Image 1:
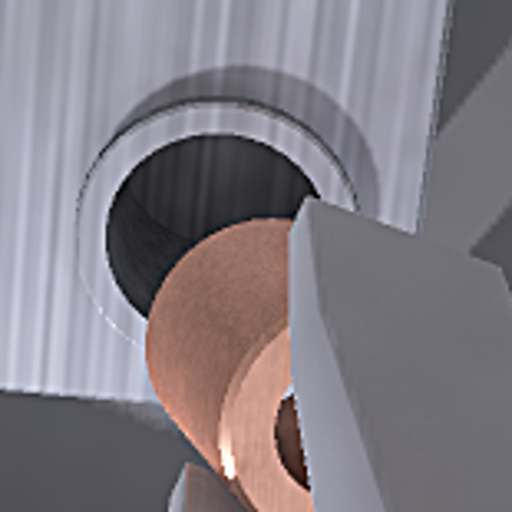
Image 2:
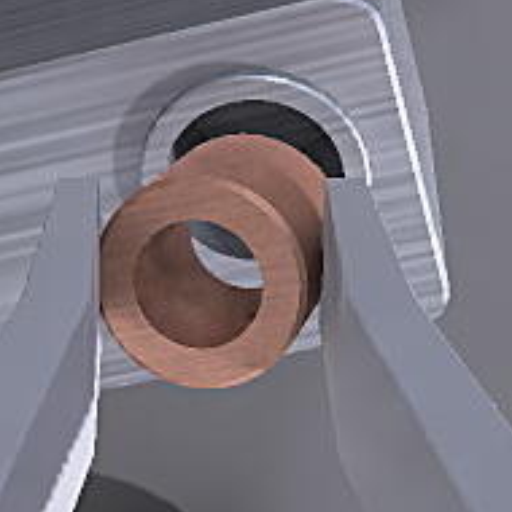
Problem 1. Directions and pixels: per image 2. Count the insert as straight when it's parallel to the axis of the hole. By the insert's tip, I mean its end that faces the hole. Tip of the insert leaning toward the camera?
No
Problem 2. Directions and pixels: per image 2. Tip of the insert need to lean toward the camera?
Yes
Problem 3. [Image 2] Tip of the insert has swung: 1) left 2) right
2
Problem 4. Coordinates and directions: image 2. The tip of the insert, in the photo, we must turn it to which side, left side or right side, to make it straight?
left
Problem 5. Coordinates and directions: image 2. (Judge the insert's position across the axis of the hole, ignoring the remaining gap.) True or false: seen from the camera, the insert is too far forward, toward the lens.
True
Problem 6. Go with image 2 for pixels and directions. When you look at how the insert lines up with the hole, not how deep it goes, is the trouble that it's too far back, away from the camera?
No
